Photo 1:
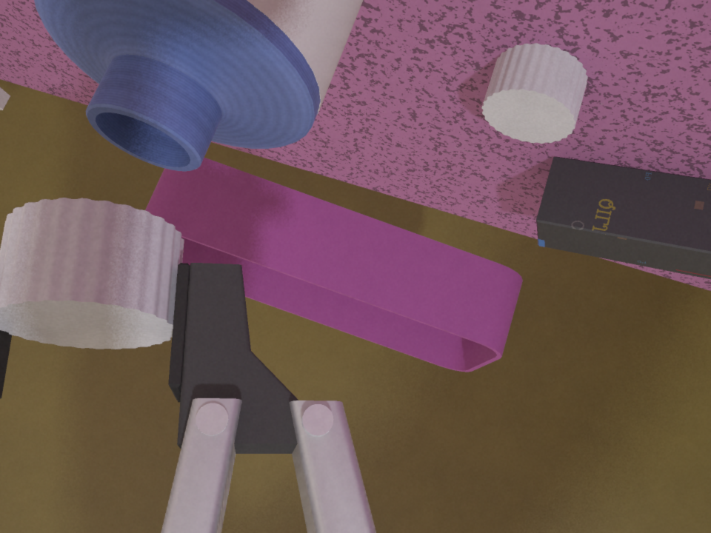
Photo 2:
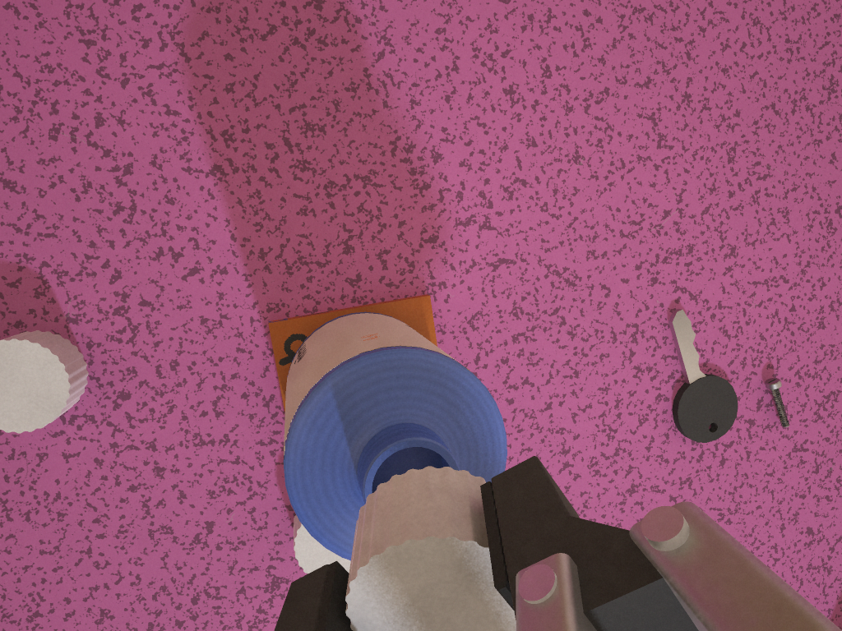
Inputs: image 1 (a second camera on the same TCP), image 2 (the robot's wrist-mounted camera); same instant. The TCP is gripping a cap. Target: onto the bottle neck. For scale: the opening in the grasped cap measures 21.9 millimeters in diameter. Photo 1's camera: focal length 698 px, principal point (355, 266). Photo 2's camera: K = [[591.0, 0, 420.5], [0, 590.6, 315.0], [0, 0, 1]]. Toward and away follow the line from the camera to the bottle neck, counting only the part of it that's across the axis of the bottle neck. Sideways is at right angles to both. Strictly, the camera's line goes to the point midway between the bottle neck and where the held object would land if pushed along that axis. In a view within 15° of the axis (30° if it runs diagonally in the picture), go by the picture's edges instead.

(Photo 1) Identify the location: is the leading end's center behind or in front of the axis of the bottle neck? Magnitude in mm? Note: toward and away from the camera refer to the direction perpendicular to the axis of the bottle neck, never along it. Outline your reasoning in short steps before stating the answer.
Photo 1: leading end at (98, 235), bottle neck at (143, 141)
Photo 2: leading end at (435, 531), bottle neck at (413, 487)
Let g be the gap along the axis, d the offset away from photo 1's camera, and s the offset to the right in photo 1
s ≈ -0.1 mm
In photo 1 it looks 17.1 mm out along the axis: 0.94 g + 0.33 d = 17.1
In photo 2 it looks 8.3 mm out along the axis: 0.44 g - 0.89 d - 0.12 s = 8.3
Solving: g = 18.3 mm, d = -0.3 mm
Final answer: 0.3 mm in front
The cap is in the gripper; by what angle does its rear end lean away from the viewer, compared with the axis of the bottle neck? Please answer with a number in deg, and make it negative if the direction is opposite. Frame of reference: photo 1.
-12
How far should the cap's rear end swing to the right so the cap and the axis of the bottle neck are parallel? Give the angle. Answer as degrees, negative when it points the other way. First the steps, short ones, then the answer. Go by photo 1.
Leading end at (98, 235)
10 mm back along its center line: (90, 293)
If it were straight, that would be at (71, 291)
The difference has a component of 18.2 px to the right
At about 6.66 px/mm, that's 18.2 / 6.66 = 2.7 mm
Its rear end leans asin(2.7 / 10) = 16° that way, so its leading end points to the left
Final answer: -16
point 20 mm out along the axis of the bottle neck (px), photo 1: (93, 245)
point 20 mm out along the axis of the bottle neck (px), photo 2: (437, 535)
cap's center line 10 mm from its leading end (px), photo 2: (436, 577)
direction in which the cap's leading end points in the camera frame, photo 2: [0.00, -0.39, 0.92]
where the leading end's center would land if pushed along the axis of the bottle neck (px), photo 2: (414, 488)
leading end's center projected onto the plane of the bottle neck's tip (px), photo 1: (143, 140)
